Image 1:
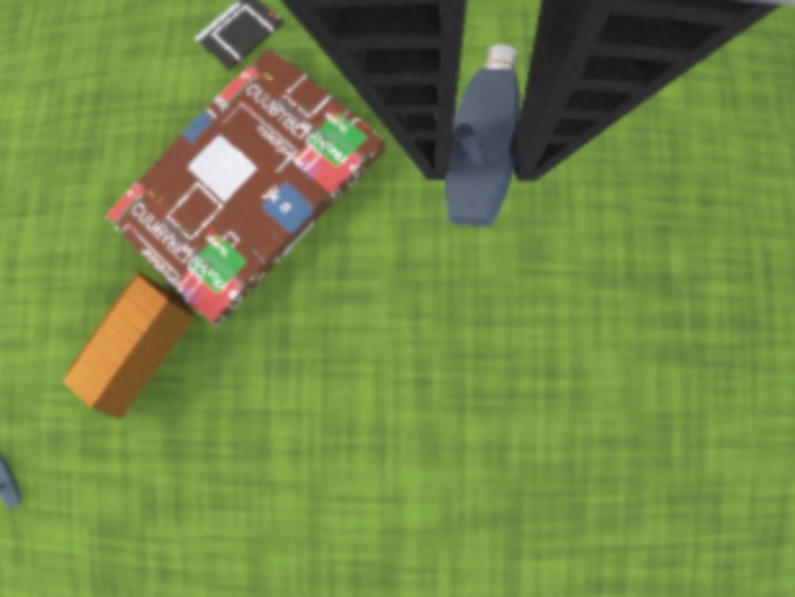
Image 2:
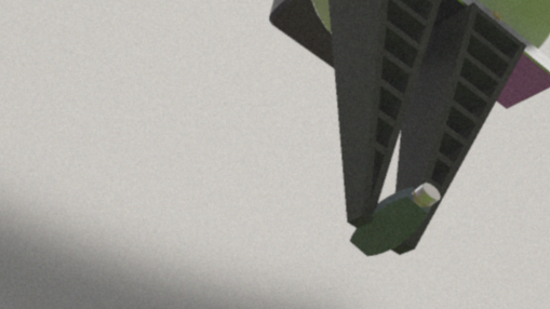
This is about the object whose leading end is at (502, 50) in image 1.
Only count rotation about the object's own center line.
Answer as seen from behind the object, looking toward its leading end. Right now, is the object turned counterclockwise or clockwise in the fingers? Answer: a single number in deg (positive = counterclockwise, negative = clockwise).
18.5
